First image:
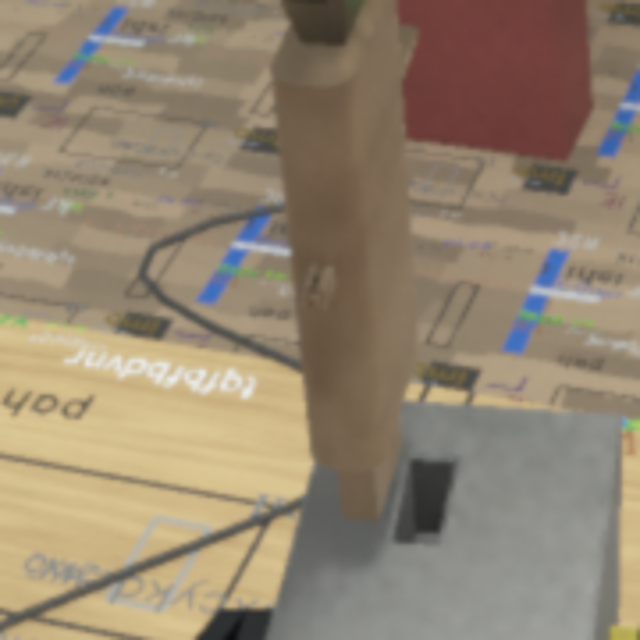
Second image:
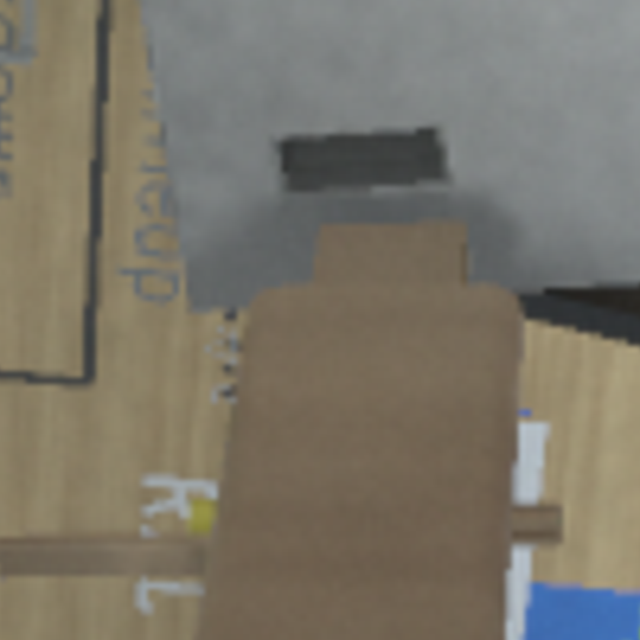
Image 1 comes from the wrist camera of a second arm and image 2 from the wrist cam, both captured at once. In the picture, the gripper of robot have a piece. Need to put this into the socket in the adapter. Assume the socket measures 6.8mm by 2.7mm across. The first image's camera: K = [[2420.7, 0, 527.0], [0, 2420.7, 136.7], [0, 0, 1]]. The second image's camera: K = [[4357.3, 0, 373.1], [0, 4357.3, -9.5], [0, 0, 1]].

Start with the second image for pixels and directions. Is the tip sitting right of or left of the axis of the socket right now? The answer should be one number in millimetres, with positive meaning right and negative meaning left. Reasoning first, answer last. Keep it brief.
Tip at [394, 242], socket at [361, 164]
Gap along the axis ≈ 2.2 mm
Pushed straight in, it lands at [397, 215]
Its miss has a component of 42.1 px right
Scale that way ≈ 23.68 px/mm
Offset = 42.1 / 23.68 = 1.8 mm
Answer: 1.8
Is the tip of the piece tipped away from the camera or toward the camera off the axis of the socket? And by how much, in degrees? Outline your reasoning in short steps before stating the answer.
If it were straight, the piece would be seen about 32° from end-on
It's seen about 32° from end-on
Its rear end leans 32 - 32 = 0°
Answer: 0°
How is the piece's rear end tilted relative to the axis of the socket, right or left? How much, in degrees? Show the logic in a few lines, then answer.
Tip at [394, 242]
20 mm back along its center line: [363, 524]
If it were straight, that would be at [365, 523]
The difference has a component of 2.4 px left
At about 26.38 px/mm, that's 2.4 / 26.38 = 0.1 mm
Its rear end leans asin(0.1 / 20) = 0° that way
Answer: 0°
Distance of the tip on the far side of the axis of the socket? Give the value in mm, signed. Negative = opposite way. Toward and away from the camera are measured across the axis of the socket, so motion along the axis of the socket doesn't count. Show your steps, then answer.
The second image: tip at [394, 242], socket at [361, 164]
The first image: tip at [373, 483], socket at [423, 497]
Let g be the gap along the axis, d the offset away from the second image's camera, and s the offset to the right in the second image
s ≈ 1.8 mm
In the second image it looks 3.1 mm out along the axis: 0.52 g + 0.85 d - 0.01 s = 3.1
In the first image it looks -2.8 mm across the axis (right is positive): -0.92 d - 0.4 s = -2.8
Solving: g = 2.3 mm, d = 2.3 mm
Answer: 2.3
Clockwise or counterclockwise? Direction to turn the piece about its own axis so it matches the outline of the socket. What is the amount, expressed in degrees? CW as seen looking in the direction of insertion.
counterclockwise, 3°
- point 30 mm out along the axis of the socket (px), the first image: [395, 73]
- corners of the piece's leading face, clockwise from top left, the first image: [367, 443], [402, 447], [378, 524], [342, 520]
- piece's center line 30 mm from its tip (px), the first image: [336, 48]
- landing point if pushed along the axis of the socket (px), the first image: [375, 510]
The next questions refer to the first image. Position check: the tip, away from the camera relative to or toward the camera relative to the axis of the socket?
toward
